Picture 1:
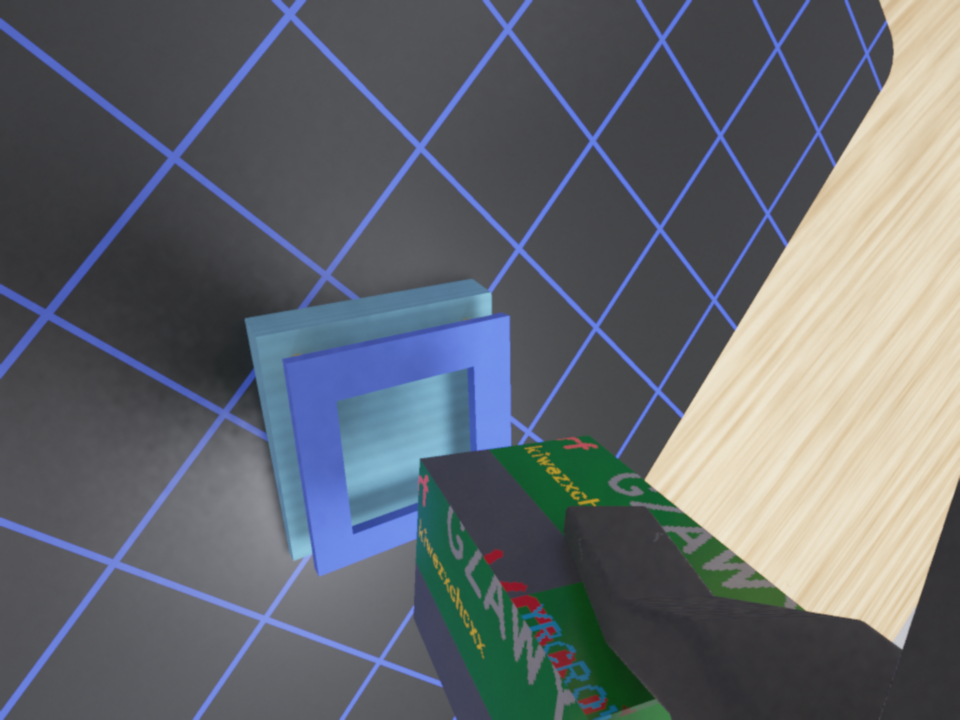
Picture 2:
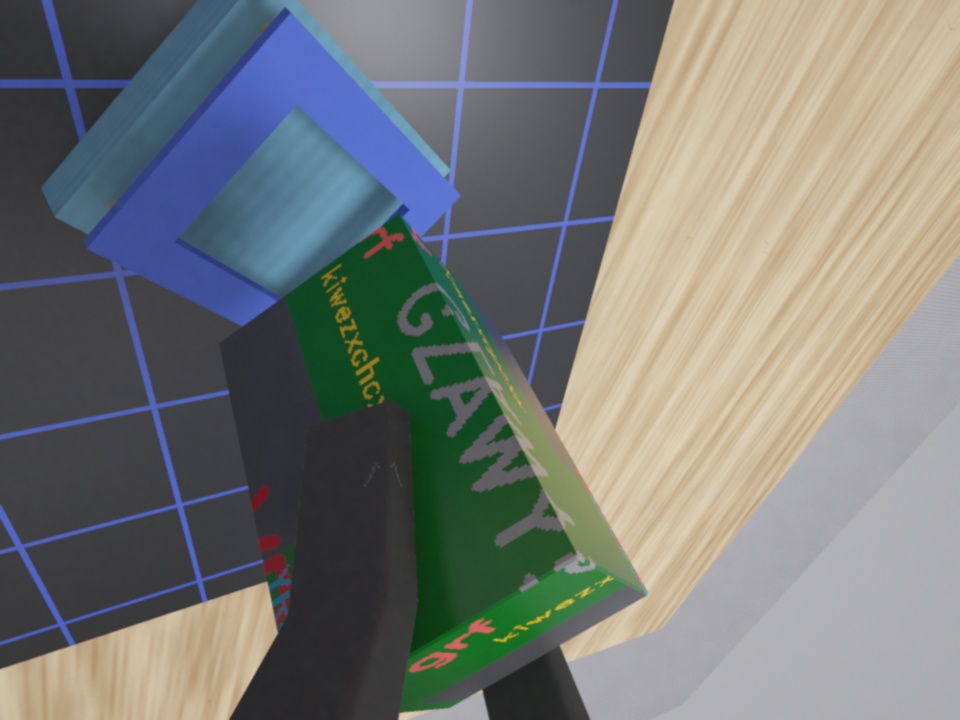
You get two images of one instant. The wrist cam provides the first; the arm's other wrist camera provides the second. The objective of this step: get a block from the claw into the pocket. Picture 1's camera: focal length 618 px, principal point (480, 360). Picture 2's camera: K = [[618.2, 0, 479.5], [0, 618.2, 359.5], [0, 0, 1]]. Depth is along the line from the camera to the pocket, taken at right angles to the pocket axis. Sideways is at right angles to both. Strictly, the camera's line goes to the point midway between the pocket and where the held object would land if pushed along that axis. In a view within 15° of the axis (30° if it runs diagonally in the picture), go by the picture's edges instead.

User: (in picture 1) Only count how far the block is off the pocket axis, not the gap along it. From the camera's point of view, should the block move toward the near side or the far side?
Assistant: Toward the far side.
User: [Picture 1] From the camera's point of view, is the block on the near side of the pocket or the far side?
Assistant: The near side.
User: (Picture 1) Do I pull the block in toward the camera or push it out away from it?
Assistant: Push it out away from the camera, 0.8 mm.
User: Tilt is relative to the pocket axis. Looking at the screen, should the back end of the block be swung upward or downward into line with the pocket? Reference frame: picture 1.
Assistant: upward
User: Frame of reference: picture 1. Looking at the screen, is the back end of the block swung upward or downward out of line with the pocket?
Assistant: downward
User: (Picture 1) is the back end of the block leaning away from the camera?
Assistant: no
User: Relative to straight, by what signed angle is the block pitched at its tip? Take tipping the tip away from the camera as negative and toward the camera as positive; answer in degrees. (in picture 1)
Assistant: -5°
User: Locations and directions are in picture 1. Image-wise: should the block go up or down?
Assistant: Down
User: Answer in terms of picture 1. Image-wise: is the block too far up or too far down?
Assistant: Too far up
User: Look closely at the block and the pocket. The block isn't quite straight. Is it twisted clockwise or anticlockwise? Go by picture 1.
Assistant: clockwise
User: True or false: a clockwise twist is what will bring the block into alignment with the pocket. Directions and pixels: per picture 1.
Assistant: False
